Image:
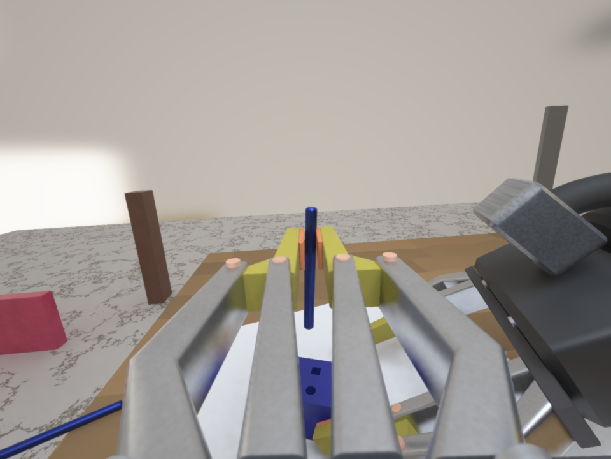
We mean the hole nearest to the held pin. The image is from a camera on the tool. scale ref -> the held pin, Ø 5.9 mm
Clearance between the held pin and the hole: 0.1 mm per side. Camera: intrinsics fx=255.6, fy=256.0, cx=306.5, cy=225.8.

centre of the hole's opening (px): [310, 390]
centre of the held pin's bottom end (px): [308, 327]
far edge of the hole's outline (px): [310, 386]
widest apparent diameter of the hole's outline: 10 px
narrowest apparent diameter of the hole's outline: 9 px
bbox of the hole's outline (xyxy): [305, 386, 315, 395]
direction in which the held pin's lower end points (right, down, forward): [-0.02, 0.96, 0.29]
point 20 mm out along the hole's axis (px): [309, 362]
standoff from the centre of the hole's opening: 0.0420 m
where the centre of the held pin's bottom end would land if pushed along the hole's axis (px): [311, 387]

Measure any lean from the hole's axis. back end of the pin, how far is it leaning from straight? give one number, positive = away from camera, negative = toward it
-3°

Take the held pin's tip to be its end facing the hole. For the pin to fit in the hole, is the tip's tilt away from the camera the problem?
Yes

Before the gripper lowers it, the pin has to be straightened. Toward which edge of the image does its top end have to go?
Left

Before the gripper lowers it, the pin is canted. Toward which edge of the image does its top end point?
Right

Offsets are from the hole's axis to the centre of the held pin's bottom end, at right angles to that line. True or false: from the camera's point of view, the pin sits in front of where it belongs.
False

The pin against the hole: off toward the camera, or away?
away
